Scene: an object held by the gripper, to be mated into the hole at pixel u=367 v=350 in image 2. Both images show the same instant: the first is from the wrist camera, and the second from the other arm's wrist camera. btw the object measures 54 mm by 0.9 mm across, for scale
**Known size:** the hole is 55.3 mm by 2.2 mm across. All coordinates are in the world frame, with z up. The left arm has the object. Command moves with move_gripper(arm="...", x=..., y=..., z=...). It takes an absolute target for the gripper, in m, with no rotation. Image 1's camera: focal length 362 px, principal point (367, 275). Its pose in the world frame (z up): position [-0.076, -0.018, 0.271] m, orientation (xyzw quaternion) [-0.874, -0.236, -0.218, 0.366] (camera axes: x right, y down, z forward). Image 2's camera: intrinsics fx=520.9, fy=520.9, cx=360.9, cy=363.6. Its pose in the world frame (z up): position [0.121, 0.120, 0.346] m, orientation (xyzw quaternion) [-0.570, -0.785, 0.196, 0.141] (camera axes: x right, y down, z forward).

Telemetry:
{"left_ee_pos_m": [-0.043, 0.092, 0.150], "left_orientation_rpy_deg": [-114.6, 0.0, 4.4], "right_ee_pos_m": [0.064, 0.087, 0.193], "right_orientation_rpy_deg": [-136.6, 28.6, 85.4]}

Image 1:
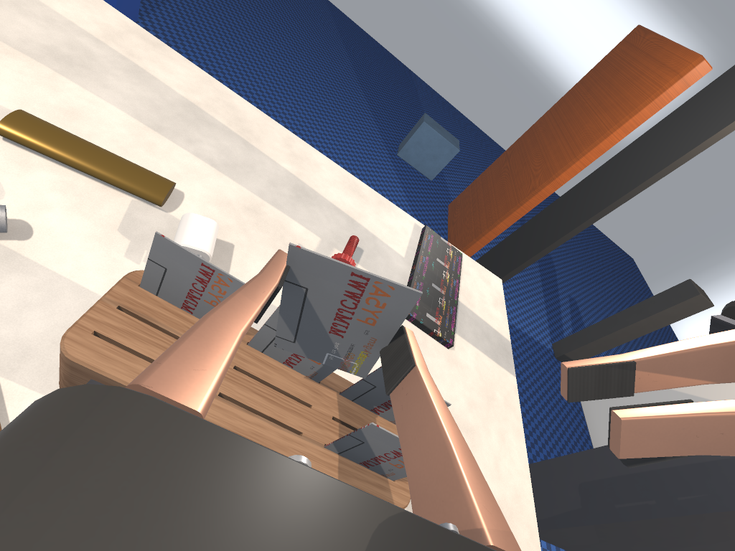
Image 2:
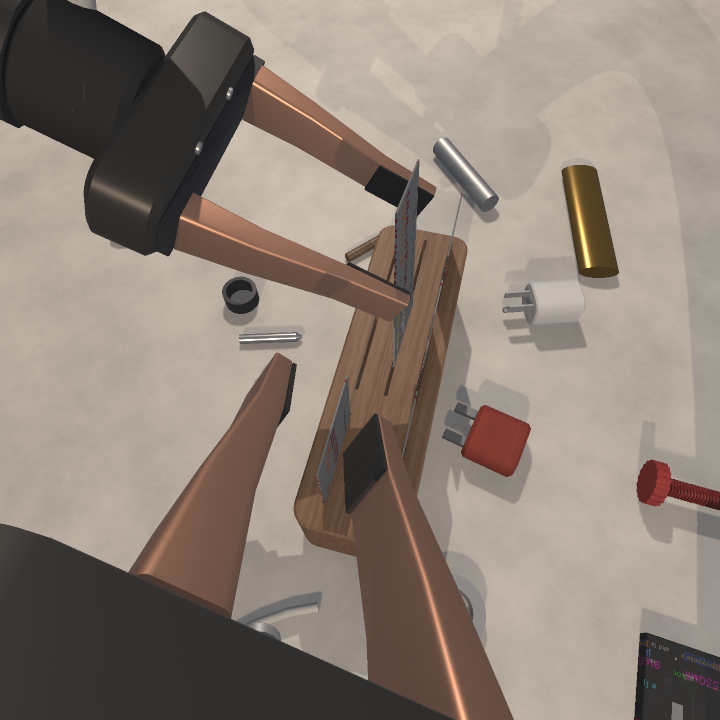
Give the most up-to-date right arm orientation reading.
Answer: [-136.6, 28.6, 85.4]
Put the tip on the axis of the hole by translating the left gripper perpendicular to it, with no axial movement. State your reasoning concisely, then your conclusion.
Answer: Now at [-0.043, 0.092, 0.150]
Move by [-0.007, -0.023, 0.000]
x: -0.043 - 0.007 = -0.050
y: 0.092 - 0.023 = 0.069
z: 0.150 + 0.000 = 0.150
Answer: move_gripper(arm="left", x=-0.050, y=0.069, z=0.150)
